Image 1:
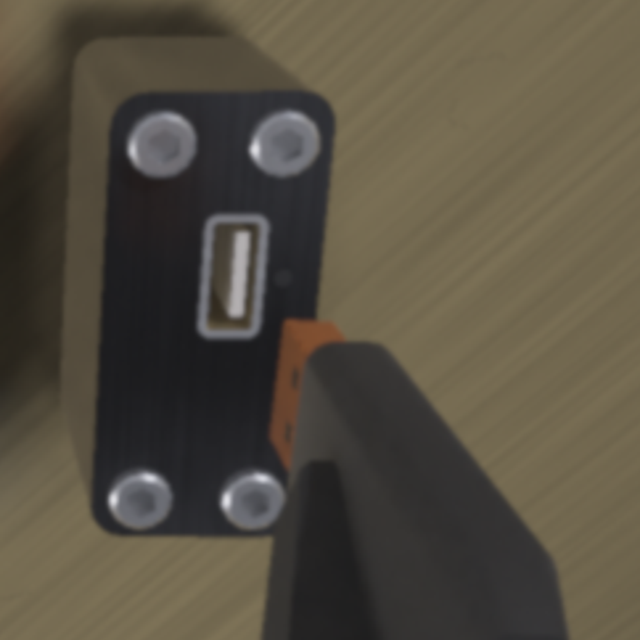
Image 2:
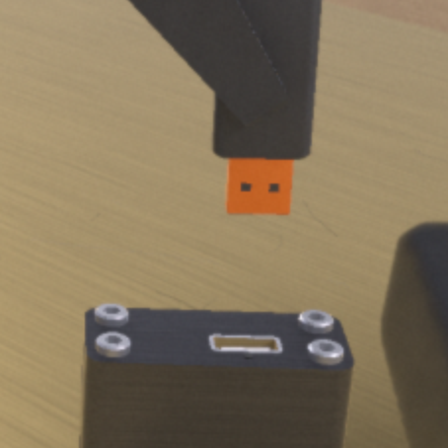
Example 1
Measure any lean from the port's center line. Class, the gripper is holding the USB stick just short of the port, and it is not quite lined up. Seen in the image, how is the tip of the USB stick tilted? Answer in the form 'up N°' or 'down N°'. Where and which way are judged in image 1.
up 2°
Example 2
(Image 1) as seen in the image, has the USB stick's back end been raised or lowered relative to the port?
it's been lowered.
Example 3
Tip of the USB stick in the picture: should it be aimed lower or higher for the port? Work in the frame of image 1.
lower
